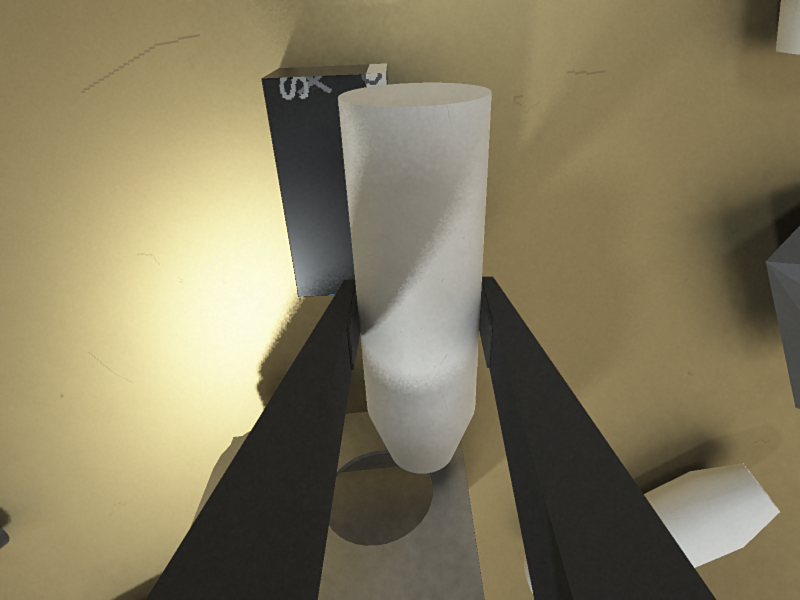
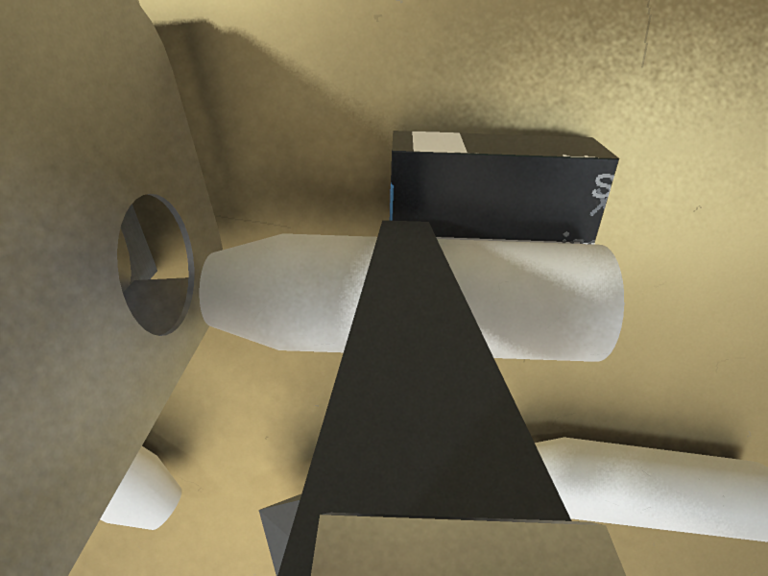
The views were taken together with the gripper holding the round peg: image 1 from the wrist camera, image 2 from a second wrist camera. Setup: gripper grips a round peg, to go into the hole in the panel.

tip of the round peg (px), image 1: (421, 447)
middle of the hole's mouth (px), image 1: (377, 493)
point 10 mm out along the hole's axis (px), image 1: (372, 470)
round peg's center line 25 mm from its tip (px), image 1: (420, 384)
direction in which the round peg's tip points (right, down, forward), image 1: [0.04, 0.86, 0.51]
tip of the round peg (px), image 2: (213, 289)
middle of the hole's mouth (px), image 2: (161, 265)
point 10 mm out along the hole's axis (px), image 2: (203, 263)
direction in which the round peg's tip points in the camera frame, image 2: [-1.00, -0.03, 0.00]
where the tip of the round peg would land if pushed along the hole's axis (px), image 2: (196, 290)
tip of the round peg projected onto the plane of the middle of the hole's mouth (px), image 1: (423, 458)
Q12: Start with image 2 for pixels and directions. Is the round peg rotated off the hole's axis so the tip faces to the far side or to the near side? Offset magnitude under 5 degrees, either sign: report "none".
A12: none
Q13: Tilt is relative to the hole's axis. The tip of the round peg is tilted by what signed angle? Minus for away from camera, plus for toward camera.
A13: +3°
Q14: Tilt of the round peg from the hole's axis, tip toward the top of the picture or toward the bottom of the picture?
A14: up
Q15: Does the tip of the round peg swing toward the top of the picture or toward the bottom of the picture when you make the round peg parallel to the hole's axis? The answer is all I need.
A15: down
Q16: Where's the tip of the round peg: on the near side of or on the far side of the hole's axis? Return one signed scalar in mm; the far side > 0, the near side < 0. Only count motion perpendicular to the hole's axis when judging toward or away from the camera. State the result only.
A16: +16.9
